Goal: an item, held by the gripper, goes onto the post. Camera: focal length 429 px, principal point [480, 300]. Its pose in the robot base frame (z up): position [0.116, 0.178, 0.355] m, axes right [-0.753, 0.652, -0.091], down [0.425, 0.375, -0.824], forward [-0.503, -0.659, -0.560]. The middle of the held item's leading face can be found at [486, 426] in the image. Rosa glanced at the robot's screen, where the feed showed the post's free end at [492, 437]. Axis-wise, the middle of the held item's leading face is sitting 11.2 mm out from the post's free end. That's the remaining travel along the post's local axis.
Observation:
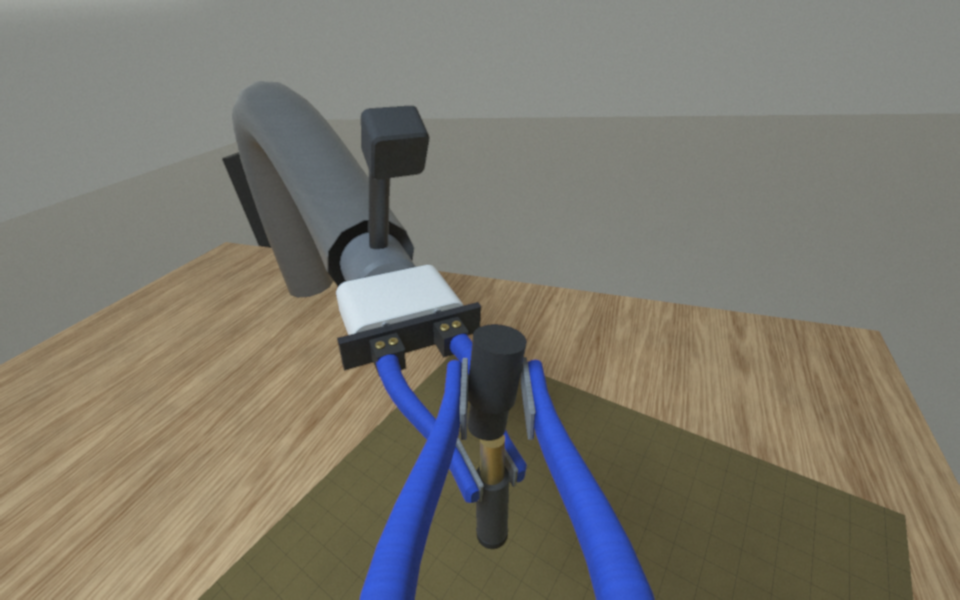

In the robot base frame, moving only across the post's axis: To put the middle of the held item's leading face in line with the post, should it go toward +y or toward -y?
-y
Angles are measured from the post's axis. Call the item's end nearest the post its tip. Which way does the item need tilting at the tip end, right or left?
Right
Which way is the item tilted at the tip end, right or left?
Left
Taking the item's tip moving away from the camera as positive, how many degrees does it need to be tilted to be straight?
1.7°
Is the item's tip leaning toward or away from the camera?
It's leaning toward the camera.
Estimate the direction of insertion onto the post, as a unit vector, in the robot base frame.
[0.11, 0.01, -0.99]
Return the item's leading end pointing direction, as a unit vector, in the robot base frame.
[0.22, -0.04, -0.98]
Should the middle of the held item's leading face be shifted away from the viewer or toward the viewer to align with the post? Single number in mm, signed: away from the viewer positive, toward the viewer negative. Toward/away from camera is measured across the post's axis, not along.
4
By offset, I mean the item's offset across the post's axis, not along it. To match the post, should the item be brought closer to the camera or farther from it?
Farther
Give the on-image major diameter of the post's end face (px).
25 px
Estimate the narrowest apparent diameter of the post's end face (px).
20 px
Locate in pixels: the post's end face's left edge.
[479, 437]
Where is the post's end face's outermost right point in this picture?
[505, 438]
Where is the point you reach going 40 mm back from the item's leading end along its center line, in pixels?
[498, 346]
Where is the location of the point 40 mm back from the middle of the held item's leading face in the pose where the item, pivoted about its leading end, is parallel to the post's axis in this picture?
[486, 347]
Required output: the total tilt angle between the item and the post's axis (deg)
6.9 deg
